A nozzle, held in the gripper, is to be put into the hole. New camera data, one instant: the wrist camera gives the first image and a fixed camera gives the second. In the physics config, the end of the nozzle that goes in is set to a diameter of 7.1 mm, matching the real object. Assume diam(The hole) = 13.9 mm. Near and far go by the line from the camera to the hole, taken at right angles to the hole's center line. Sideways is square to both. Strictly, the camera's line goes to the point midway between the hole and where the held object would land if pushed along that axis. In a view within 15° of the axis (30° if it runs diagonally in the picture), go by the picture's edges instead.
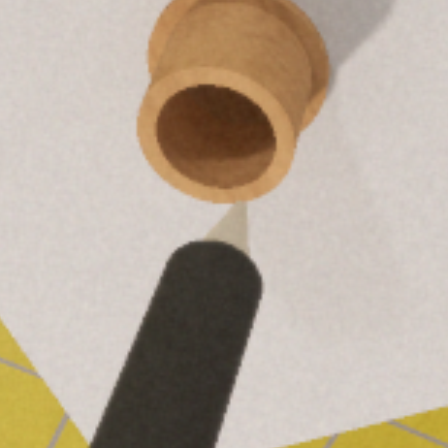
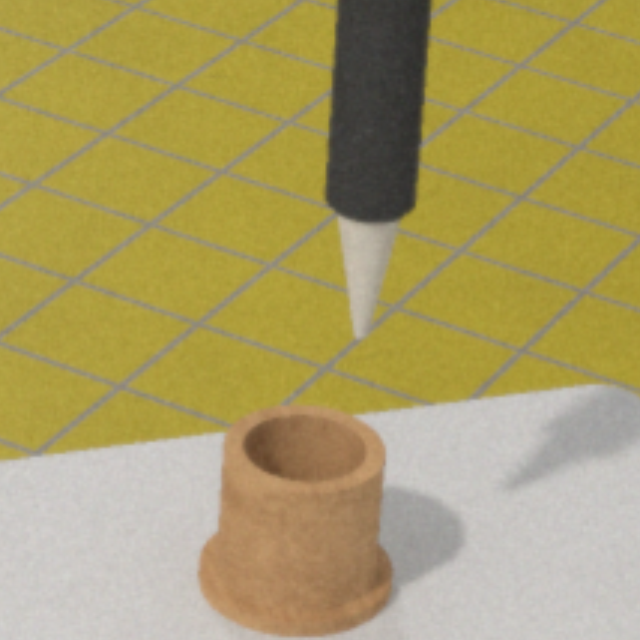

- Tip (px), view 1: (240, 206)
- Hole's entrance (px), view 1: (216, 137)
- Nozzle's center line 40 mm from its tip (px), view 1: (162, 423)
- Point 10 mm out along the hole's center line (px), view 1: (200, 184)
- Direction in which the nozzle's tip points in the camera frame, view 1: [0.00, -0.58, 0.81]
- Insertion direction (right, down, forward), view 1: [0.00, -0.66, 0.75]
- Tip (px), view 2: (360, 335)
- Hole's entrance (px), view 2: (304, 447)
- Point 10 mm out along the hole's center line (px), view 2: (310, 371)
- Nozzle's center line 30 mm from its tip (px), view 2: (379, 79)
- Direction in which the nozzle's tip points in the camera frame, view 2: [-0.10, 0.89, 0.45]
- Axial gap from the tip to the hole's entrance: 15 mm
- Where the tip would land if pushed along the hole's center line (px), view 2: (351, 448)
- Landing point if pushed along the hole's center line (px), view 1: (260, 136)
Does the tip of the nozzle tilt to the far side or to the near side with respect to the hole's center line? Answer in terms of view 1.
Far side
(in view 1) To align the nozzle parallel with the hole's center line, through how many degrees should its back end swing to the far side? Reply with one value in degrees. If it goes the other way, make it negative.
+5
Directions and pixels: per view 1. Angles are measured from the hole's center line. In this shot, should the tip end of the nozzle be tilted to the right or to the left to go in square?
It should be tilted to the left.
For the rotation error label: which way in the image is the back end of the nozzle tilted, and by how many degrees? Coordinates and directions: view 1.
Left, 2°
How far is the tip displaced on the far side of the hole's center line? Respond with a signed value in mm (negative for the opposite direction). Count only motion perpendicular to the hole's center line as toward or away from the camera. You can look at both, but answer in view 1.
-2
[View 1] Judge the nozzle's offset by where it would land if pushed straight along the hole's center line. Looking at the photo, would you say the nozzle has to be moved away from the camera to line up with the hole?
Yes
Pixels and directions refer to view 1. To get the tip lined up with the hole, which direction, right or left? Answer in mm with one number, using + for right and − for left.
-5
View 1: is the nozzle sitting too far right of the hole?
yes
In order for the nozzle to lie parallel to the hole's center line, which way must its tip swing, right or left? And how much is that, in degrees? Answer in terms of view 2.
Left, 1 degree
